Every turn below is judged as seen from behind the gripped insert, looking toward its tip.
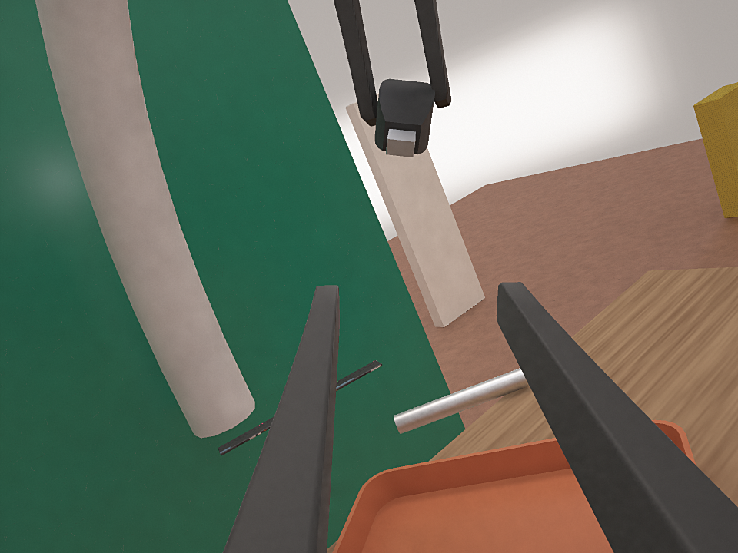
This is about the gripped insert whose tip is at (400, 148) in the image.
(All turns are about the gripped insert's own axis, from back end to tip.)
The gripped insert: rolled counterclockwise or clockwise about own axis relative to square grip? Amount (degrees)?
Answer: Counterclockwise, 22°
